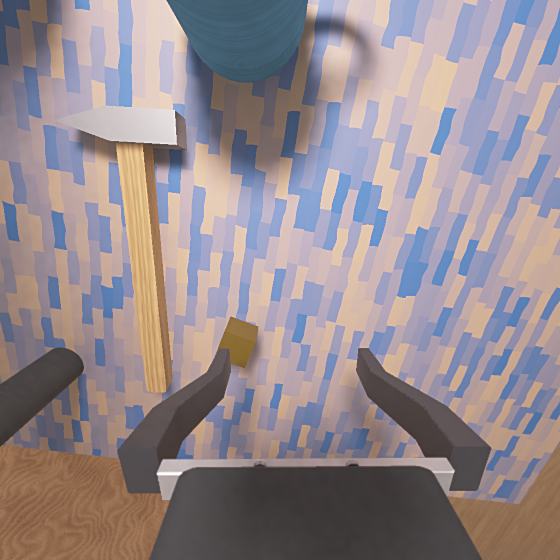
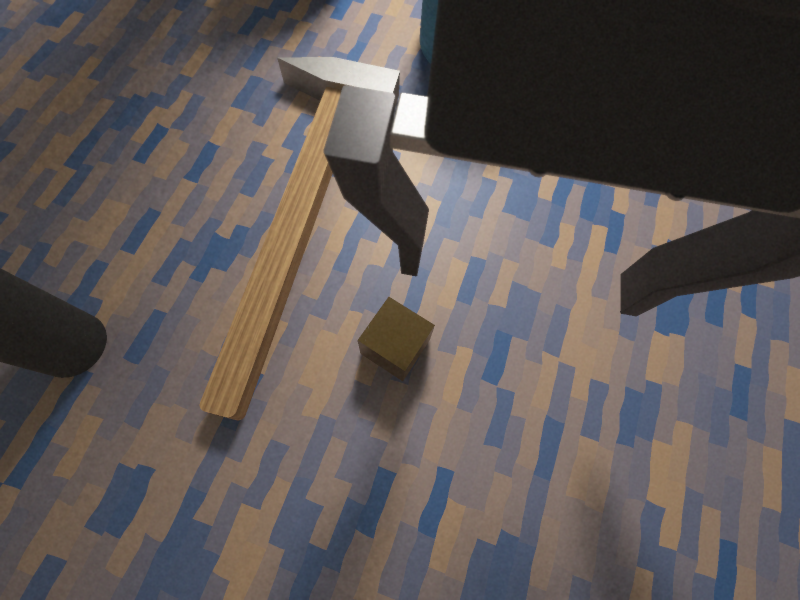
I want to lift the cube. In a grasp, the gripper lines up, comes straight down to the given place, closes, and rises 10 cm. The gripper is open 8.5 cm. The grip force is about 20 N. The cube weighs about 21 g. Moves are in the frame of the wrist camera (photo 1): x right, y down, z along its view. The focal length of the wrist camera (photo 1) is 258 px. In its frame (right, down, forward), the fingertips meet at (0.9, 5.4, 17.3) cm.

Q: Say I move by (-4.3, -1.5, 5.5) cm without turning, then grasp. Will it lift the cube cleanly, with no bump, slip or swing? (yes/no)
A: no

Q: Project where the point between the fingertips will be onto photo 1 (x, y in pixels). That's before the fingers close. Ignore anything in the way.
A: (241, 323)

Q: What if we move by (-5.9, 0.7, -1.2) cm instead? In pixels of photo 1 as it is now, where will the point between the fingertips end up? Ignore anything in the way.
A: (199, 376)

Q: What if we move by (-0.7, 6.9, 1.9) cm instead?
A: (283, 444)

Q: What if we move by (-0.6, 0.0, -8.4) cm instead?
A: (289, 435)
